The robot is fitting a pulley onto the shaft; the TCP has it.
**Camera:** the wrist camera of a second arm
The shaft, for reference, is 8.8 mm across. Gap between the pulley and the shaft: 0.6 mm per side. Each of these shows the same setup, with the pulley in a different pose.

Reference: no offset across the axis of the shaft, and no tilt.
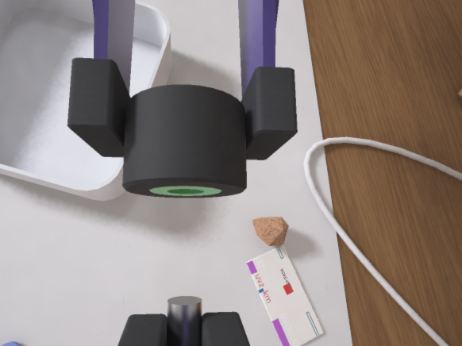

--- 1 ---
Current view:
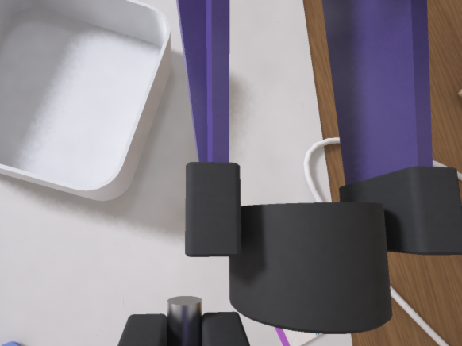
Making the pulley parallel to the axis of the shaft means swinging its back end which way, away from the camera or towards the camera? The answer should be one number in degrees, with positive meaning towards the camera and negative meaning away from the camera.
-2
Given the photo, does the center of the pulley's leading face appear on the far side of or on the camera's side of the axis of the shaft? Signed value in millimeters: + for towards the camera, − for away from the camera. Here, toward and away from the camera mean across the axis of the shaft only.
+6.1

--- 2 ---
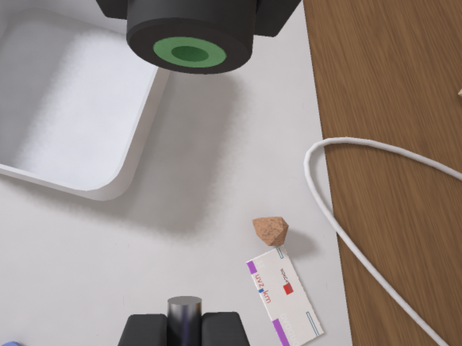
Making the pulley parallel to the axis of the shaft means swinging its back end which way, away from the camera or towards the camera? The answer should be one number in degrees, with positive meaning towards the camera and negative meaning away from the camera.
-14
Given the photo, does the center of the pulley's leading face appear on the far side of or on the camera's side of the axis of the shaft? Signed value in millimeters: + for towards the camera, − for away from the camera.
+5.9

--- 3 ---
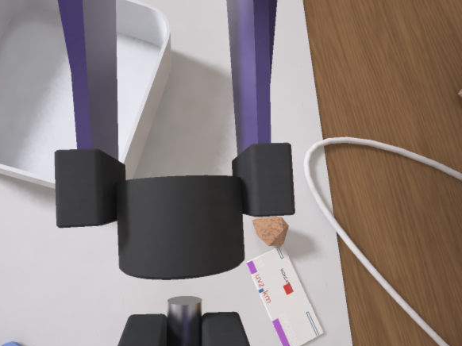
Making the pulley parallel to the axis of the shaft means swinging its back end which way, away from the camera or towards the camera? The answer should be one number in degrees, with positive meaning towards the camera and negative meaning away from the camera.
-6
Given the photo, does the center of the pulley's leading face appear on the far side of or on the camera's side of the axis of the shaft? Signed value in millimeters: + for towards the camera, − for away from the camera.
-2.0

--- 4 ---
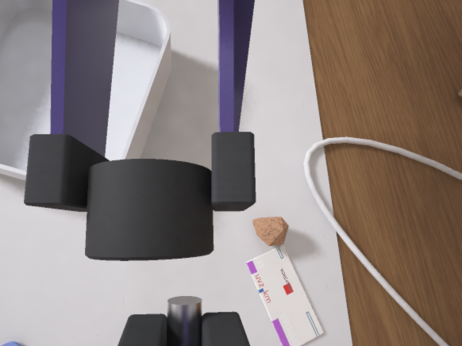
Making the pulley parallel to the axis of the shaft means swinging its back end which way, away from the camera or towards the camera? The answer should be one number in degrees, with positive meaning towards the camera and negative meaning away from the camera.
+1
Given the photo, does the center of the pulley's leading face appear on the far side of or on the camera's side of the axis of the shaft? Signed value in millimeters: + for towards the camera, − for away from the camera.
-2.5

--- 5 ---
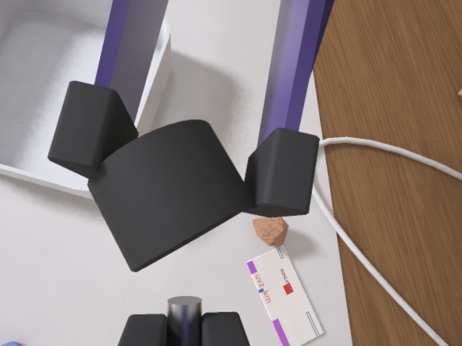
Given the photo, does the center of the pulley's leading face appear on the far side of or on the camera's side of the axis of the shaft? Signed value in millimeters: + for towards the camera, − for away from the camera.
+7.1

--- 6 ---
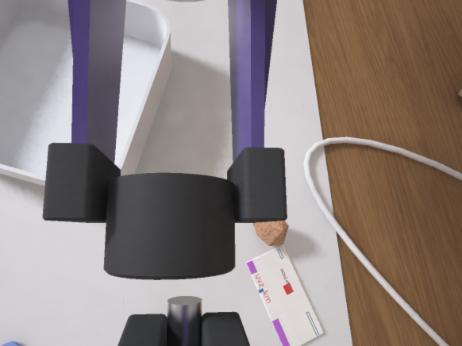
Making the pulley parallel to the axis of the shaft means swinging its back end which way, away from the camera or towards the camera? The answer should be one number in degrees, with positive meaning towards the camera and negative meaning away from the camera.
0
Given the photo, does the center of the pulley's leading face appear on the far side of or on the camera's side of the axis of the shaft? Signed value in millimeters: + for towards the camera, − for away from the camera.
+0.3

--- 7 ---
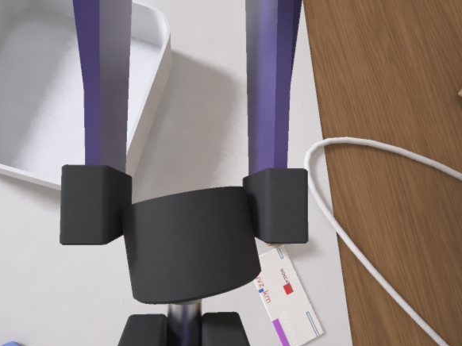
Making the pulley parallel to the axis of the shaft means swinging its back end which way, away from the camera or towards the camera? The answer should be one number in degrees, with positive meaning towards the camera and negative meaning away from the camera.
-1
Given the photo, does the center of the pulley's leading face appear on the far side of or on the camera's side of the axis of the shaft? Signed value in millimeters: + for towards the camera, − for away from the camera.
+0.3
